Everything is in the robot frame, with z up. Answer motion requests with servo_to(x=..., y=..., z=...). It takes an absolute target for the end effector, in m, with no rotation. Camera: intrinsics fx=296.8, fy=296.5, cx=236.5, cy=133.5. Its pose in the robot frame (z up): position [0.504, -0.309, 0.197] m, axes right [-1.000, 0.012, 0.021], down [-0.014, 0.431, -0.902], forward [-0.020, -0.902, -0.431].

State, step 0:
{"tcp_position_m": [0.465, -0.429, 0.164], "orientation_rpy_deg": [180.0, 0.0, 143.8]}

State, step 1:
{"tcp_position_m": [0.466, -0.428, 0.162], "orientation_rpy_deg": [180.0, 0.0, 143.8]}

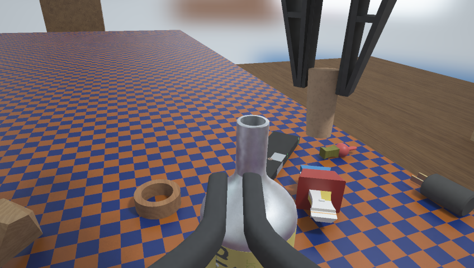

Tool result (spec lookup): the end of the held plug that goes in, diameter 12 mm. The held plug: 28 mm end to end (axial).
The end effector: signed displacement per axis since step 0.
[0.001, 0.001, -0.002]
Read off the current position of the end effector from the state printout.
[0.466, -0.428, 0.162]
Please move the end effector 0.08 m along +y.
servo_to(x=0.466, y=-0.348, z=0.162)
